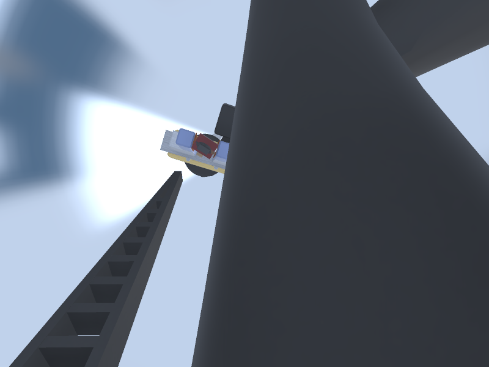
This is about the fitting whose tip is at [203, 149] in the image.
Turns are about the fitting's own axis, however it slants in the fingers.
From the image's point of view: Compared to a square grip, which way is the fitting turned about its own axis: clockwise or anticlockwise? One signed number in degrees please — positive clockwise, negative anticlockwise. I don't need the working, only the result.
15
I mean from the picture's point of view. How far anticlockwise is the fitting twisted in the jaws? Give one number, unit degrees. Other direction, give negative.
-15
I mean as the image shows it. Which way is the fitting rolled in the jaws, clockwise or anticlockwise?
clockwise
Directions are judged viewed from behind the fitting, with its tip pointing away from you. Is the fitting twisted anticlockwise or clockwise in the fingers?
anticlockwise
